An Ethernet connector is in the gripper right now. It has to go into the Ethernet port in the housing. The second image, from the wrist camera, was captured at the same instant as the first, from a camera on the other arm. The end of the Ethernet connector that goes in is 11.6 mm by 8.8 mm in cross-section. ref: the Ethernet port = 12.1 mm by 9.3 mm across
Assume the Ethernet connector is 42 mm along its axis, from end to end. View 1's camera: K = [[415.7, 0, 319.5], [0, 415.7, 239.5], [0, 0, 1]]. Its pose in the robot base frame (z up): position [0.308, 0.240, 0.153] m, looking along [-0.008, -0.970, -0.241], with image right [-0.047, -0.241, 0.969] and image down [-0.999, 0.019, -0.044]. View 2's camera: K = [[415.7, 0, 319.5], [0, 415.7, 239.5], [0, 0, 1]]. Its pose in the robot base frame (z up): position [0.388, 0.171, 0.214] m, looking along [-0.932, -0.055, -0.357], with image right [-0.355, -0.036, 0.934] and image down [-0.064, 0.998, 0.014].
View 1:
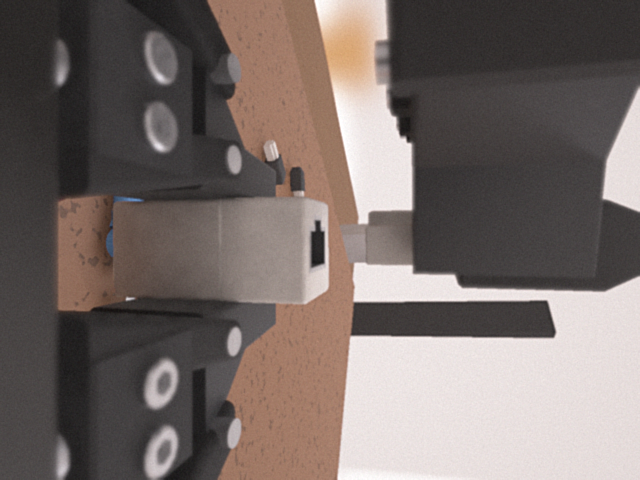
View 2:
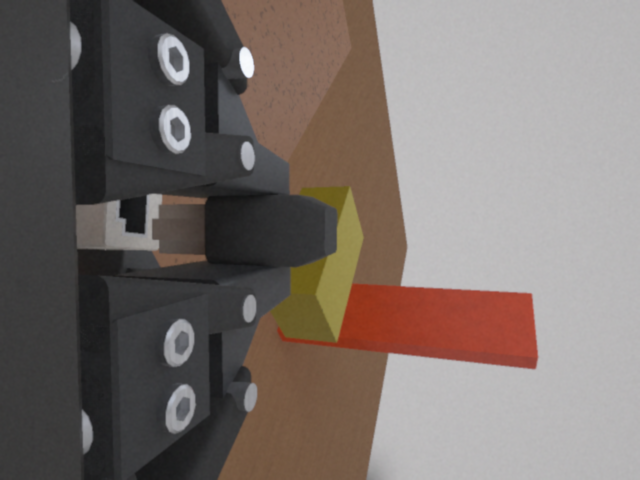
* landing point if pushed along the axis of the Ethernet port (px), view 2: (130, 228)
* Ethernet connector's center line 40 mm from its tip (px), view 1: (620, 241)
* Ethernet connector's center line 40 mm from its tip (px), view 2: (322, 230)
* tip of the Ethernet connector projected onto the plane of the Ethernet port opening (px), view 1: (311, 241)
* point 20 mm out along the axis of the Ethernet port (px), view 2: (203, 208)
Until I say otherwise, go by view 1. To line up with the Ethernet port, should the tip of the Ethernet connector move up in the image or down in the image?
down
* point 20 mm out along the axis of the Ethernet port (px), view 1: (420, 248)
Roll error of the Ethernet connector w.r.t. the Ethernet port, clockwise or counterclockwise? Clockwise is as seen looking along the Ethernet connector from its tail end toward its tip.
counterclockwise
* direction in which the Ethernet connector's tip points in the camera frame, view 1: [-0.97, 0.00, 0.24]
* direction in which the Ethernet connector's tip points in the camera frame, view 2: [-0.95, -0.02, 0.32]
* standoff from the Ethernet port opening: 11 mm
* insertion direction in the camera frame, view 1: [-0.97, 0.00, 0.23]
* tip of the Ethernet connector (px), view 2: (167, 228)
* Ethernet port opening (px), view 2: (136, 210)
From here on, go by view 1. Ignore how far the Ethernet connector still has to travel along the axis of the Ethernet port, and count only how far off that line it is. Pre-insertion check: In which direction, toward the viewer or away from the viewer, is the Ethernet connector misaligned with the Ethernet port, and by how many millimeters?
Toward the viewer, 5 mm
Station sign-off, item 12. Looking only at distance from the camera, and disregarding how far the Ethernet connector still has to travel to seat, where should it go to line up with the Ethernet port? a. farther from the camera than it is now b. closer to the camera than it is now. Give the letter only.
a
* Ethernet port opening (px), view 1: (317, 248)
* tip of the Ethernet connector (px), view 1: (369, 241)
